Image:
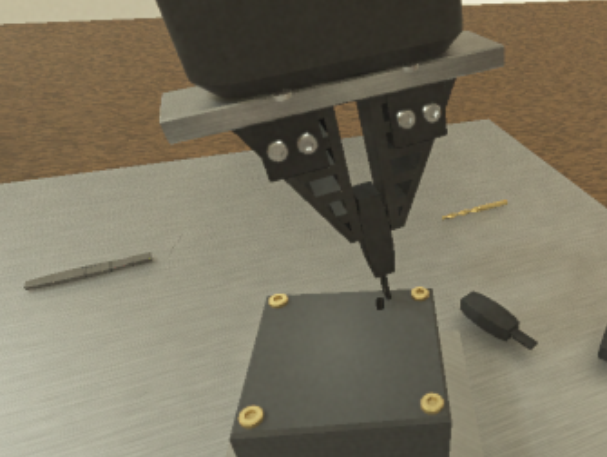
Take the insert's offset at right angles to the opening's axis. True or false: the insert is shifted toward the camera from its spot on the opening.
False
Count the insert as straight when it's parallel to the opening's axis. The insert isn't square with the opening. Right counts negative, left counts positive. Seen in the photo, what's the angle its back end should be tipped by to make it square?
-7°
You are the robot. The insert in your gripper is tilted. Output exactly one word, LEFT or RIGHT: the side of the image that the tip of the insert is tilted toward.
RIGHT
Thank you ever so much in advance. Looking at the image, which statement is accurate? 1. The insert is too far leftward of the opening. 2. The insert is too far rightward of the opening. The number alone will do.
2
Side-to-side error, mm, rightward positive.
2.8 mm
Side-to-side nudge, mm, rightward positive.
-2.8 mm
